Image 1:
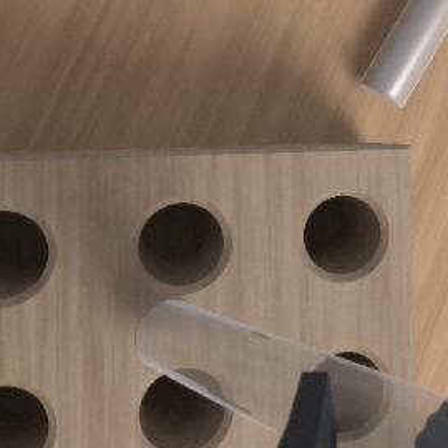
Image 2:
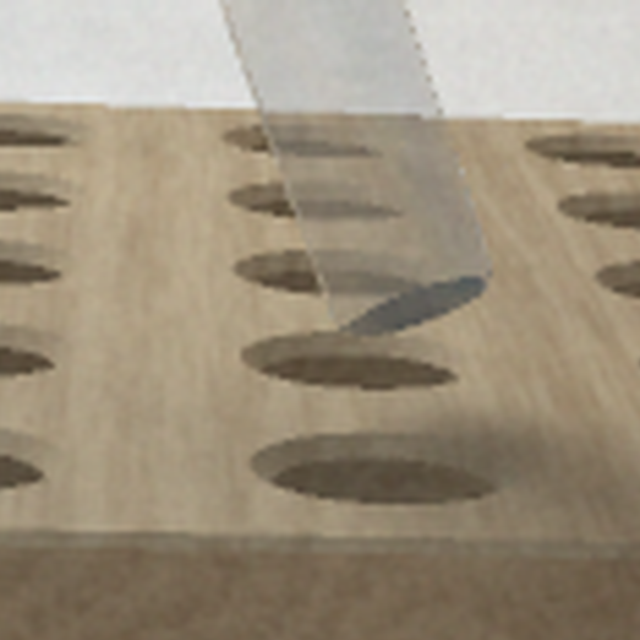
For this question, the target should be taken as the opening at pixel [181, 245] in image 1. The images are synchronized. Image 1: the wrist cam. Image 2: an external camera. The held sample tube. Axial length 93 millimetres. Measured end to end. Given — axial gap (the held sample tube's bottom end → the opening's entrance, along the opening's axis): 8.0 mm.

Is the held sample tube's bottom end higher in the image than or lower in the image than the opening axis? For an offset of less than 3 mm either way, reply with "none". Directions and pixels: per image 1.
Lower
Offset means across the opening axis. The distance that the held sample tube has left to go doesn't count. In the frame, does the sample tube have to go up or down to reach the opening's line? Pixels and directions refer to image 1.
It has to go up in the frame.
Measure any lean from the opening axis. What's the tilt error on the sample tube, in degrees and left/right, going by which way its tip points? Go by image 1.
21° left
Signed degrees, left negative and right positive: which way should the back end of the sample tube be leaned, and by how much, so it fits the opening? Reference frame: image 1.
-21°
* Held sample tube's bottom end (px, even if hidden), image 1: [166, 333]
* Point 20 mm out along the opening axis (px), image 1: [185, 258]
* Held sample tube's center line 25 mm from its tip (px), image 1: [226, 360]
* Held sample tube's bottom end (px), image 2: [417, 306]
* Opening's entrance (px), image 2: [384, 467]
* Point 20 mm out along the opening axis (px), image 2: [392, 178]
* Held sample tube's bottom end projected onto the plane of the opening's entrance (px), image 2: [413, 414]
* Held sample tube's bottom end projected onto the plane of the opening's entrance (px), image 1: [165, 324]
